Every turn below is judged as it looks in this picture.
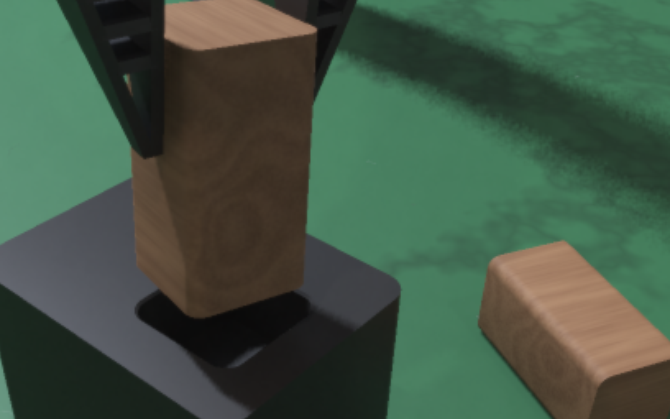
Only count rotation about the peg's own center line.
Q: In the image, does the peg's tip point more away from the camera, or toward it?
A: away
